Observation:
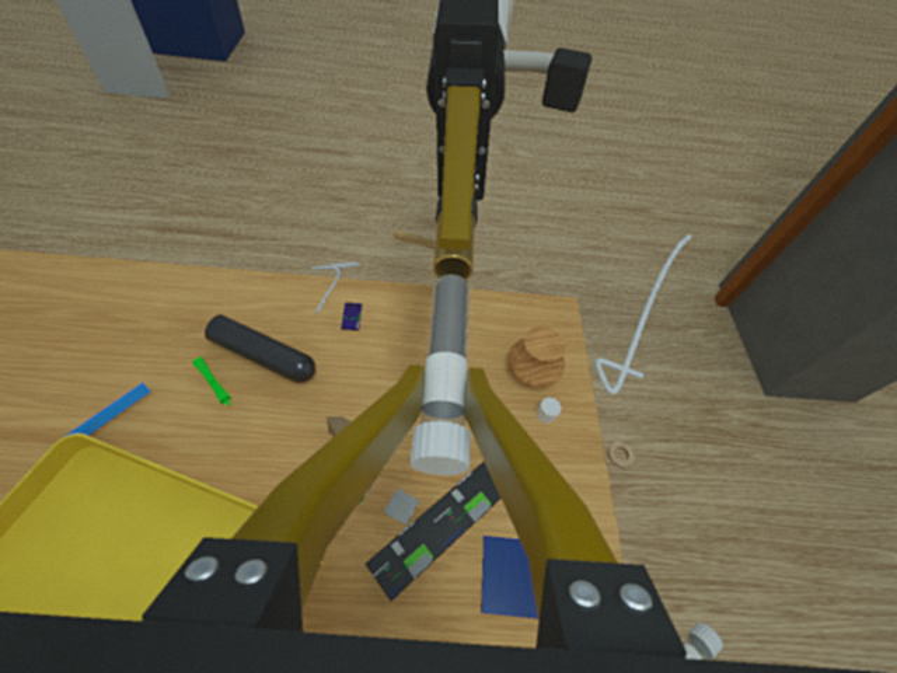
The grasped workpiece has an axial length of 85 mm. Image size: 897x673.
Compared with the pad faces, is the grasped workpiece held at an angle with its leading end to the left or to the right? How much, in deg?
0°
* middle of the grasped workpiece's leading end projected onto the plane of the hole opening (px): (454, 247)
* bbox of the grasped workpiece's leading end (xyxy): [435, 274, 468, 296]
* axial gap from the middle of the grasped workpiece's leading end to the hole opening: 25.1 mm
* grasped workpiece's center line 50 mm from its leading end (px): (445, 380)
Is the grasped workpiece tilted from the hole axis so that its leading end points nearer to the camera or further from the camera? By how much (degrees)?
0°
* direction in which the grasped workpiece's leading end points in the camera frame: [0.06, -0.83, 0.56]
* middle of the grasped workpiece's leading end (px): (451, 286)
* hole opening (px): (452, 270)
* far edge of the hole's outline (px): (452, 281)
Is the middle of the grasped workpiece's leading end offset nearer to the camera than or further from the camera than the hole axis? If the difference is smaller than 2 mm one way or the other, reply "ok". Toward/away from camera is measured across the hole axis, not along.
nearer
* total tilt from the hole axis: 0°
